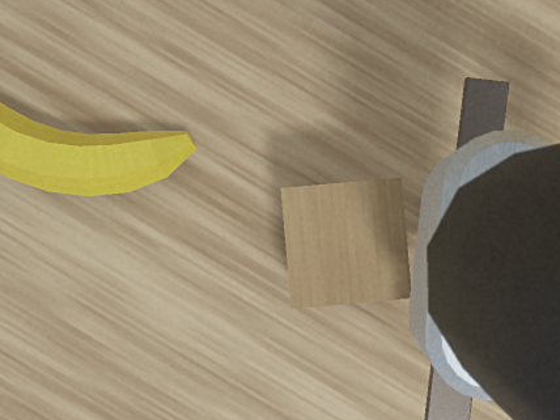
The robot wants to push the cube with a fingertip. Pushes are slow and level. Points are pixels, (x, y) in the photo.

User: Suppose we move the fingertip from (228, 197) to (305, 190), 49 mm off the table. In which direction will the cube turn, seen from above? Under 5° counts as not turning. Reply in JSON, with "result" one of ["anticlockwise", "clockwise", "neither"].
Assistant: {"result": "clockwise"}
